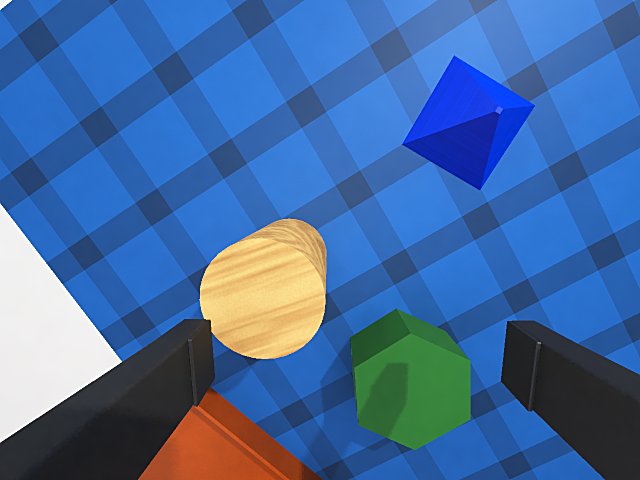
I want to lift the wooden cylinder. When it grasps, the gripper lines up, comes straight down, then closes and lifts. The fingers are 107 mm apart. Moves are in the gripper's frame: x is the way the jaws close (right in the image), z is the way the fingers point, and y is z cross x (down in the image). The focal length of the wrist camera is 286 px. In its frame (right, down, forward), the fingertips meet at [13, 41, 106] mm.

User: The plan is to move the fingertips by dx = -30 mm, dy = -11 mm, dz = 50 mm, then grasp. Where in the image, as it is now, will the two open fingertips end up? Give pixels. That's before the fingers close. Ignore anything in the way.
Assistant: [194, 279] and [391, 280]

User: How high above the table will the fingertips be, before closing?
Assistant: 38 mm

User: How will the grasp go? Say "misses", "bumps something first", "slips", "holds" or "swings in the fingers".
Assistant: holds
